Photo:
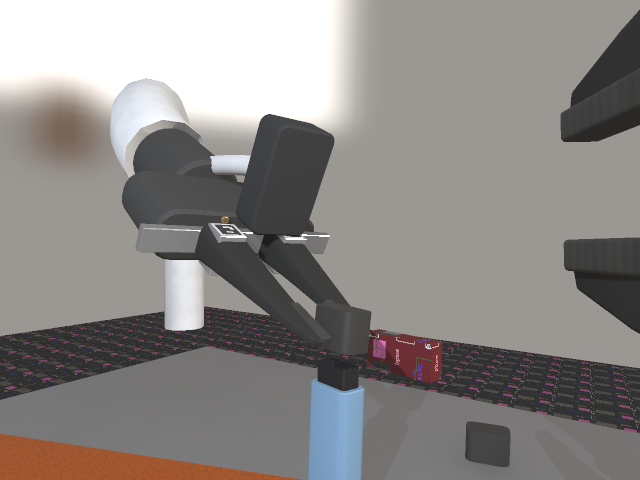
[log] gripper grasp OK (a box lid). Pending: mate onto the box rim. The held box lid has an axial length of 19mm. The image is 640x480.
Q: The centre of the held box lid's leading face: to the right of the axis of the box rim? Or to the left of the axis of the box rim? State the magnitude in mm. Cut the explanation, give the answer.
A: 0.4 mm right
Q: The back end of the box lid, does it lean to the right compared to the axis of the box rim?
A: yes
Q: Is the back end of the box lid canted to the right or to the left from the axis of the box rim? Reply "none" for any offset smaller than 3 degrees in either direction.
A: right
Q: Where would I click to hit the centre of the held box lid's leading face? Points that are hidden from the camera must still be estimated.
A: (339, 347)
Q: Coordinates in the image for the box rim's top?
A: (338, 363)
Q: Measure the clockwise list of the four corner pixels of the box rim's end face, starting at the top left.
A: (316, 360), (332, 357), (360, 366), (344, 370)
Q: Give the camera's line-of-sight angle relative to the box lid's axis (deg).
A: 77
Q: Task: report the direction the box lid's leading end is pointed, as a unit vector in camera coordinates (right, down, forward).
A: [-0.10, 0.99, 0.00]
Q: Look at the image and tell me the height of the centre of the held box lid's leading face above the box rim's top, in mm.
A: 7.6
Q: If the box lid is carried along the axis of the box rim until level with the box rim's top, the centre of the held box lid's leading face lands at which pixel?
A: (338, 363)
